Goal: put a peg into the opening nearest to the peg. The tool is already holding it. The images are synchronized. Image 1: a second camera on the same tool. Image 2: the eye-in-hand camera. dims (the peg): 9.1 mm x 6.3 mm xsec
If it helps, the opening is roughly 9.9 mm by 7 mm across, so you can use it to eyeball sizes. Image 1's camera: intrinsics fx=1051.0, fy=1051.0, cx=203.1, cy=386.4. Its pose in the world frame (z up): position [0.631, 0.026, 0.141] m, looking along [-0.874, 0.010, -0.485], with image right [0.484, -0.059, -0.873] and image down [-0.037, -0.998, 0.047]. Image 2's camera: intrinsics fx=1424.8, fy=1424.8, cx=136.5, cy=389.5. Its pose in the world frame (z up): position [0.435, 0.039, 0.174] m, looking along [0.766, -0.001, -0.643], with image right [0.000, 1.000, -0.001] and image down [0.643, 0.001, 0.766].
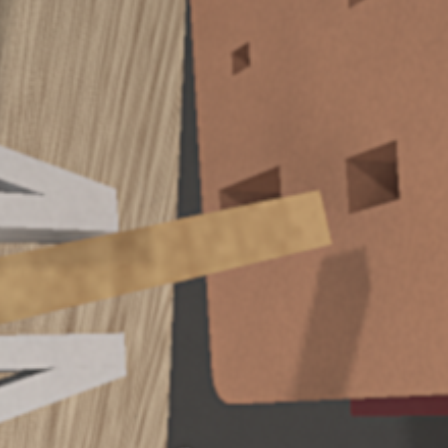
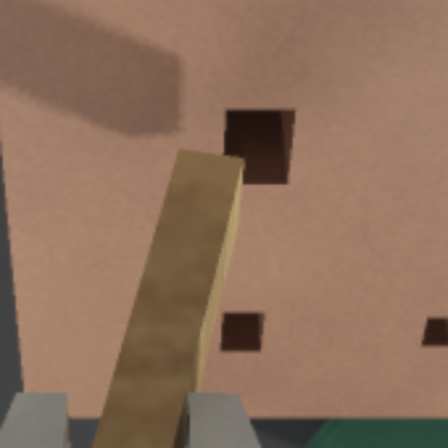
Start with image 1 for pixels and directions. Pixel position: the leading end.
[303, 223]

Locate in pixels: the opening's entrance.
[371, 178]

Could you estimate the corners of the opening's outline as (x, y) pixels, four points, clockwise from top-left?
[345, 158], [396, 139], [400, 199], [348, 214]

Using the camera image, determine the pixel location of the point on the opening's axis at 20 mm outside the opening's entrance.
[228, 169]

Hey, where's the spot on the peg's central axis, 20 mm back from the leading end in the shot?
[160, 255]

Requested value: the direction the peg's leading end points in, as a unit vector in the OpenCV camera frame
[0.83, -0.25, 0.50]

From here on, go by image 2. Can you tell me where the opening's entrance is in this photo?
[257, 147]

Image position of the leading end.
[209, 187]

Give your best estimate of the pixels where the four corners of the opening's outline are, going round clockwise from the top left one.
[225, 109], [296, 109], [288, 184], [221, 184]

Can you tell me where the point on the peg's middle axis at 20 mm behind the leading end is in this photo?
[169, 339]

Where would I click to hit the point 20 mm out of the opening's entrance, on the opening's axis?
[269, 288]

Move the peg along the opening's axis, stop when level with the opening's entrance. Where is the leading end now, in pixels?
[206, 129]

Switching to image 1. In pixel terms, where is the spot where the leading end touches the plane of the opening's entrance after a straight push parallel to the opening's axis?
[362, 225]

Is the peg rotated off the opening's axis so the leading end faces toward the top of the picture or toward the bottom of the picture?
up

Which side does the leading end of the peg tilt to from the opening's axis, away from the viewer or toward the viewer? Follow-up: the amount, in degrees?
4.2 deg away

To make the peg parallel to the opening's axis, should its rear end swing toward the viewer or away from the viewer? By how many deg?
4.2 deg away

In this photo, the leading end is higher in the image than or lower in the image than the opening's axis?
lower

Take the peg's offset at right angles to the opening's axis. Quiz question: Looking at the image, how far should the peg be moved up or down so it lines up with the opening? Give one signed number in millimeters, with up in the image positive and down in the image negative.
+5.7 mm

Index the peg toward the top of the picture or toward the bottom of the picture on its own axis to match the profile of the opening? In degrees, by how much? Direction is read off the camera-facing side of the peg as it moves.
0.5 deg up

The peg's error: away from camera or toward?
Away from the camera.
